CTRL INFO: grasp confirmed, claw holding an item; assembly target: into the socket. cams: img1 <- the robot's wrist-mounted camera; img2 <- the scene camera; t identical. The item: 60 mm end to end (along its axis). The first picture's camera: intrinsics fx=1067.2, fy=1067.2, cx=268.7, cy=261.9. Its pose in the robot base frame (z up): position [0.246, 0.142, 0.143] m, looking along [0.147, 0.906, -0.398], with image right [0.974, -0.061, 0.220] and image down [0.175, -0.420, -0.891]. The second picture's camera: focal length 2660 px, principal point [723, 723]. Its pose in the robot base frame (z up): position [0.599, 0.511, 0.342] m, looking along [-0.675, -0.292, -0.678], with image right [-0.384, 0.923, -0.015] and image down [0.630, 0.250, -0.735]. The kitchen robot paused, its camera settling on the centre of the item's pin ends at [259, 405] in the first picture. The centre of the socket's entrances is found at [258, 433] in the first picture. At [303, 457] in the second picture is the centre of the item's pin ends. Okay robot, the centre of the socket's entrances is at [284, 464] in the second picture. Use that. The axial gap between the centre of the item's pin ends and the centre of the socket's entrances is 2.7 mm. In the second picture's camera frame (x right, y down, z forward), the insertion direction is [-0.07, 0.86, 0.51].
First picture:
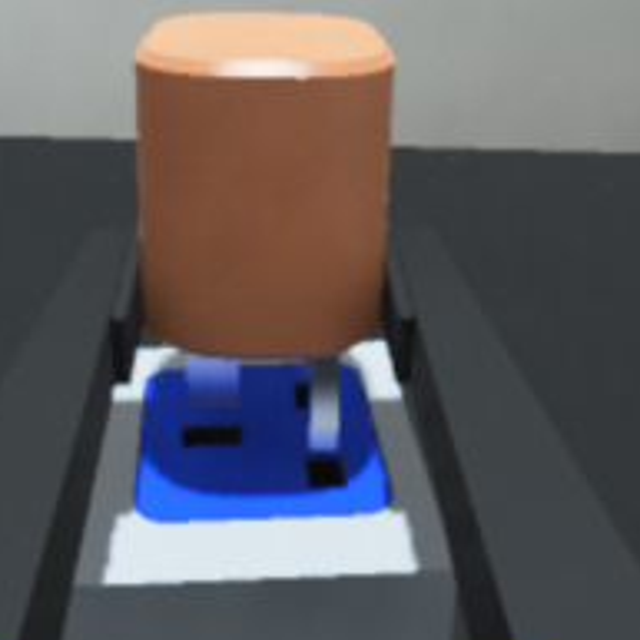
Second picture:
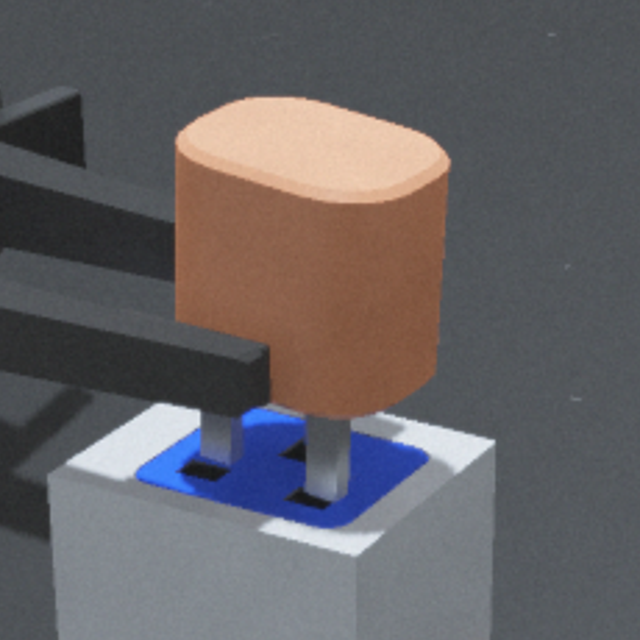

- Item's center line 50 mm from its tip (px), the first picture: [264, 102]
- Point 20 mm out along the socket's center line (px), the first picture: [257, 323]
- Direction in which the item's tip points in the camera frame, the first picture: [-0.01, 0.93, 0.37]
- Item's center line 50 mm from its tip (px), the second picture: [312, 196]
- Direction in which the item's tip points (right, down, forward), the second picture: [-0.12, 0.83, 0.54]
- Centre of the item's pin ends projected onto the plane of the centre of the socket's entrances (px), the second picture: [303, 470]
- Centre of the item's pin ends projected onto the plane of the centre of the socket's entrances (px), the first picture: [260, 419]
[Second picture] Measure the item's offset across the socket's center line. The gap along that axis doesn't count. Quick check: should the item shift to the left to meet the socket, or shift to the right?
It should shift to the left.
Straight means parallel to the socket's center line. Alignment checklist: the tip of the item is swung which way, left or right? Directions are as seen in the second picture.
left
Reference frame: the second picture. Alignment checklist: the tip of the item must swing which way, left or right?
right
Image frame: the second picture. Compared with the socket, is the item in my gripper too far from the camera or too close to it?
It's too close to the camera.
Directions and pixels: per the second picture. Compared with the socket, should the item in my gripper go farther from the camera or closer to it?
It should go farther from the camera.
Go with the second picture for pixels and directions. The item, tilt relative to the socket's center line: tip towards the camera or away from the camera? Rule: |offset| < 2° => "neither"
Away
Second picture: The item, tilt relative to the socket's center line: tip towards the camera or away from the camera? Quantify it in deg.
Away, 3°
